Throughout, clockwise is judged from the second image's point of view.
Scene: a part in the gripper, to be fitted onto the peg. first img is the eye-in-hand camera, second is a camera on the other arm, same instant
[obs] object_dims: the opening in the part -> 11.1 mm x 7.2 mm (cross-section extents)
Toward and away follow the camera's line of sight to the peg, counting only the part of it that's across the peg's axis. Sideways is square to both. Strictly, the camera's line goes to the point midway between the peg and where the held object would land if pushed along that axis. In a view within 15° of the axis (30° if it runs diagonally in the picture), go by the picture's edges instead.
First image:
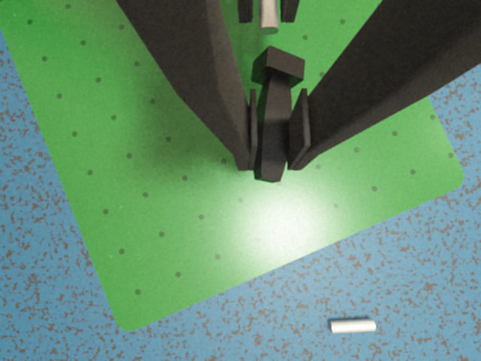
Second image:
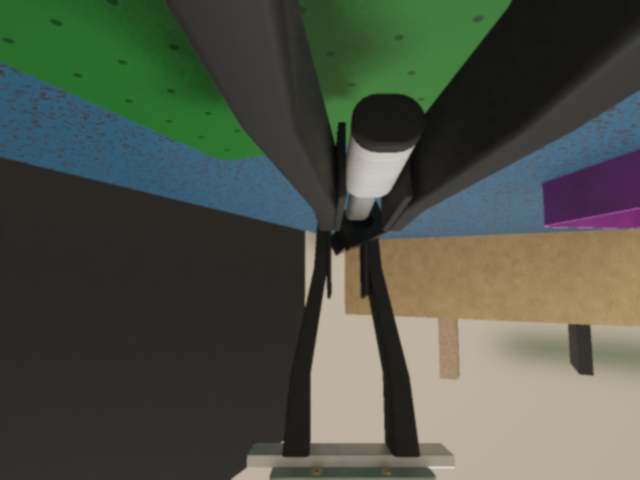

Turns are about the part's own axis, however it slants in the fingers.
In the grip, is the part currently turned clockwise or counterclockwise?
counterclockwise

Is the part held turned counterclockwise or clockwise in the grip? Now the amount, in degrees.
counterclockwise, 25°
